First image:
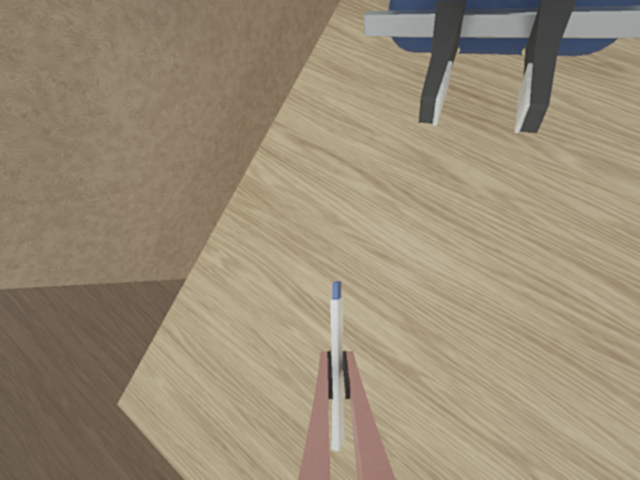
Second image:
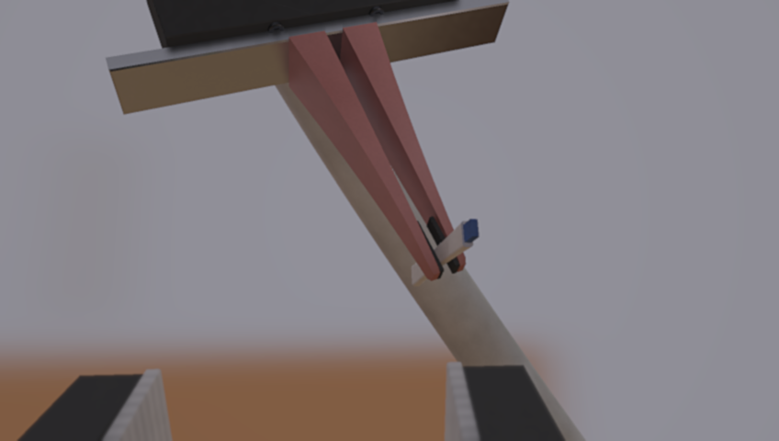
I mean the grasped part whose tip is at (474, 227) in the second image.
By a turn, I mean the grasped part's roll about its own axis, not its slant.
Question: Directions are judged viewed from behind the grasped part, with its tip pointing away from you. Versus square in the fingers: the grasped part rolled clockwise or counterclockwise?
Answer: Counterclockwise
